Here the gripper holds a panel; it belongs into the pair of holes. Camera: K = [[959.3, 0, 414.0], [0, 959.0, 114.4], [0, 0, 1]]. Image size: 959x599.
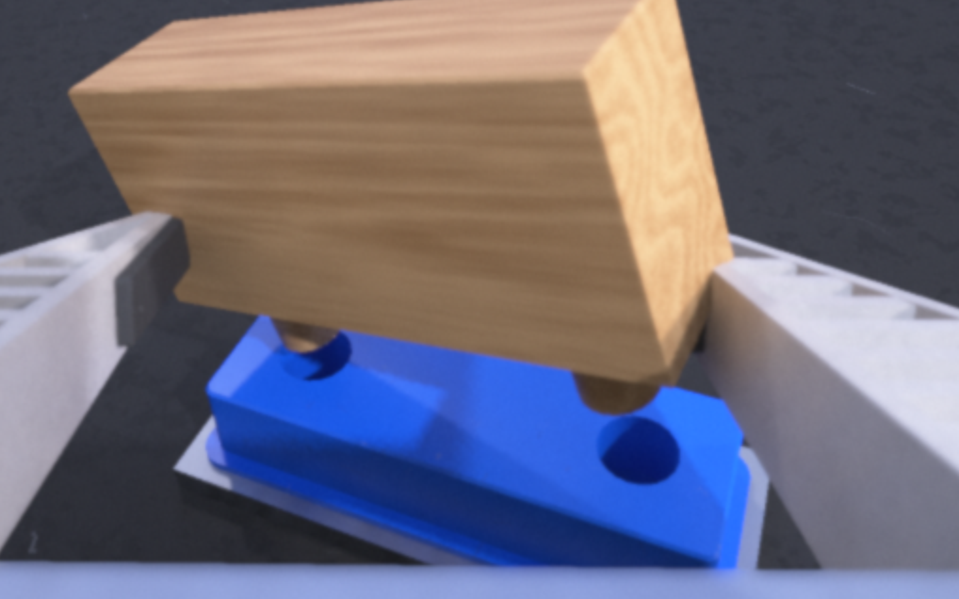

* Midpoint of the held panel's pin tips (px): [450, 356]
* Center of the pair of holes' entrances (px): [466, 397]
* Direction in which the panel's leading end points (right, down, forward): [0.32, 0.86, 0.41]
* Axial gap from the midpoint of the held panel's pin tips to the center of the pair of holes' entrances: 11.2 mm
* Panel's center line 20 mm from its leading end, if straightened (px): [443, 223]
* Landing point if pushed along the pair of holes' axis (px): [453, 420]
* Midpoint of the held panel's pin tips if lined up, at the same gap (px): [464, 334]

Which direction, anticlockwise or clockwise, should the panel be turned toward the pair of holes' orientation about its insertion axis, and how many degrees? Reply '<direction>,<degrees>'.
anticlockwise,8

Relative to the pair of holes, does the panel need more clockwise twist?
No.

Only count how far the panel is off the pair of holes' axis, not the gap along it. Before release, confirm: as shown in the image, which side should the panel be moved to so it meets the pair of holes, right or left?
Right

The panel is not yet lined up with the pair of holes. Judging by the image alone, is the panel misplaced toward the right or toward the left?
Toward the left

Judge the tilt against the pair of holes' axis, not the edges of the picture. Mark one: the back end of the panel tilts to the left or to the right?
left

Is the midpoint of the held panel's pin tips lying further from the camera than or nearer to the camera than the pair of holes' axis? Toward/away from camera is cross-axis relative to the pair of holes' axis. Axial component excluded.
Nearer

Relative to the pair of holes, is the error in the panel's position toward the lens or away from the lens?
Toward the lens

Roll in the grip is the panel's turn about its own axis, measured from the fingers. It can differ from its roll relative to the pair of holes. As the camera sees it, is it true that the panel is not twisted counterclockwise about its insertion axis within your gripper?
Yes

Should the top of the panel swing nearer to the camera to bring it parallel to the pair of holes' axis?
Yes

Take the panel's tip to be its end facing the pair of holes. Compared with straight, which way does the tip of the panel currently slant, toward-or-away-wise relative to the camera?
Toward the camera
